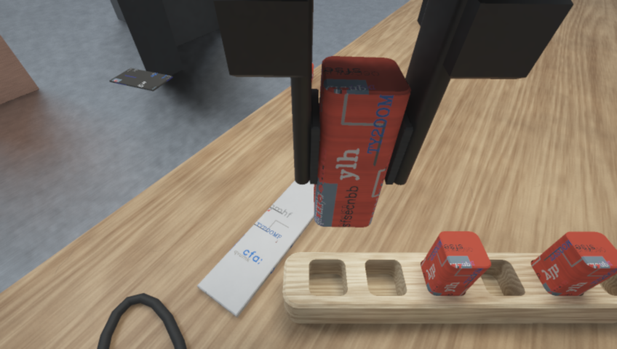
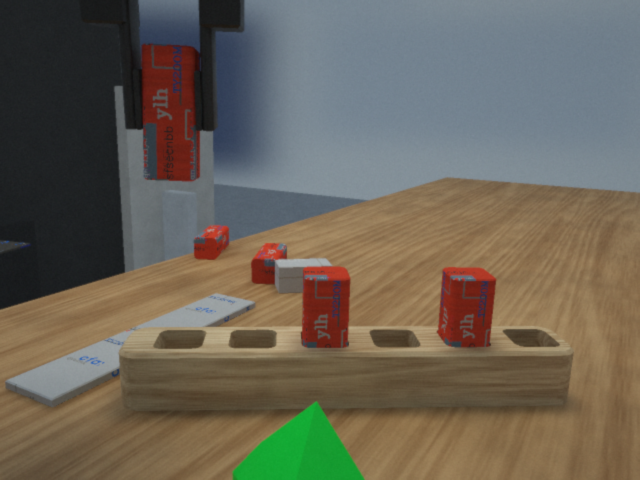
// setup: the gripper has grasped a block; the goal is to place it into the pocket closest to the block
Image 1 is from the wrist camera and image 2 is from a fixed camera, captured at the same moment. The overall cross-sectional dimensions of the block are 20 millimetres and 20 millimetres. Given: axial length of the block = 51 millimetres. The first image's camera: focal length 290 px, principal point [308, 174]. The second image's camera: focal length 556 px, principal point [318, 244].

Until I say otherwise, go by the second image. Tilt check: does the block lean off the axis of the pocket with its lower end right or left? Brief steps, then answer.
Lower end at [172, 178]
50 mm back along its center line: [171, 49]
If it were straight, that would be at [168, 48]
The difference has a component of 3.7 px right
At about 2.68 px/mm, that's 3.7 / 2.68 = 1.4 mm
Its tail end leans asin(1.4 / 50) = 2° that way, so its lower end points left
=> left
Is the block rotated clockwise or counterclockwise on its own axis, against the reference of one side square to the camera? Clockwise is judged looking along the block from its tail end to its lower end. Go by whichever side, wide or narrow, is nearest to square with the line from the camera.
clockwise
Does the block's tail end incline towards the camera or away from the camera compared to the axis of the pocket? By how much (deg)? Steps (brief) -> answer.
If it were straight, the block would be seen about 83° from end-on
It's seen about 85° from end-on
Its tail end leans 85 - 83 = 2° away from the camera, so its lower end points towards the camera
=> away, 2°
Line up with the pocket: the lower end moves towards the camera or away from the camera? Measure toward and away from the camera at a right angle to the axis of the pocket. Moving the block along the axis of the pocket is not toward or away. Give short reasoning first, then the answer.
The second image: lower end at [172, 178], pocket at [180, 339]
The first image: lower end at [341, 205], pocket at [327, 276]
Let g be the gap along the axis, d the offset away from the second image's camera, and s the offset to the right in the second image
s ≈ -0.8 mm
In the second image it looks 64.5 mm out along the axis: 0.92 g + 0.39 d = 64.5
In the first image it looks 25.0 mm out along the axis: 0.42 g + 0.85 d + 0.32 s = 25.0
Solving: g = 72.8 mm, d = -6.2 mm
=> away
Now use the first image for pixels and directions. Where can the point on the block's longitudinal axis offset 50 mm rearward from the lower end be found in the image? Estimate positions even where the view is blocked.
[363, 74]
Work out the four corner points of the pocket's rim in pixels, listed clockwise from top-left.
[308, 259], [344, 259], [348, 295], [308, 295]
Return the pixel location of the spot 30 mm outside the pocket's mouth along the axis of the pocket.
[331, 249]
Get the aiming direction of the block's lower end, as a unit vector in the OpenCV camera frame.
[-0.03, 0.72, 0.69]
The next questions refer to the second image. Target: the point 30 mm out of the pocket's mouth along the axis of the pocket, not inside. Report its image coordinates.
[178, 274]
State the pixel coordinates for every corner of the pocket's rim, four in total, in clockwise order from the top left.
[161, 330], [207, 329], [201, 348], [151, 348]
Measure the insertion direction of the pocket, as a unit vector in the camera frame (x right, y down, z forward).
[-0.02, 0.97, 0.23]
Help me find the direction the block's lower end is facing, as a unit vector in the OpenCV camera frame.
[-0.04, 0.98, 0.20]
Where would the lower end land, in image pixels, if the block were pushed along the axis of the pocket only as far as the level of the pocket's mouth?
[178, 344]
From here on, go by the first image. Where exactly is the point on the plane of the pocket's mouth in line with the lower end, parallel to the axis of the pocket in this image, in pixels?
[328, 288]
